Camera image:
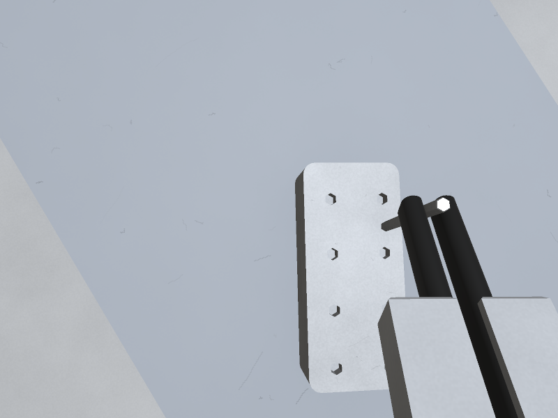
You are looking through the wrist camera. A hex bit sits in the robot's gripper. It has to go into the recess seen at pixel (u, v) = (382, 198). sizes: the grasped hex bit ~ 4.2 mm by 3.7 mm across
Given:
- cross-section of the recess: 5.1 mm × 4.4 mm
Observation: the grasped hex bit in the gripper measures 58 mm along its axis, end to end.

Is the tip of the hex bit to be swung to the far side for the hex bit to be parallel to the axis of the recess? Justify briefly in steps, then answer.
Tip at [385, 226]
50 mm back along its center line: [431, 209]
If it were straight, that would be at [448, 216]
The difference has a component of 14.0 px to the near side
At about 3.27 px/mm, that's 14.0 / 3.27 = 4.3 mm
Its back end leans asin(4.3 / 50) = 5° that way, so its tip points to the far side
Answer: no
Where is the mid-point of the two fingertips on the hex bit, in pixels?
[425, 205]
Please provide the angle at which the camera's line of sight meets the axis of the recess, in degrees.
22°
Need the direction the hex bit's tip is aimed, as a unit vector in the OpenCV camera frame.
[0.00, 0.14, 0.99]
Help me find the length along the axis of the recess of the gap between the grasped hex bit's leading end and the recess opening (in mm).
2.0 mm
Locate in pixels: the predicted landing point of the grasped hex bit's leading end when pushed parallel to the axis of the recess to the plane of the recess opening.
[383, 226]
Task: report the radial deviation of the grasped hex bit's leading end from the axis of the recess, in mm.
11.8 mm
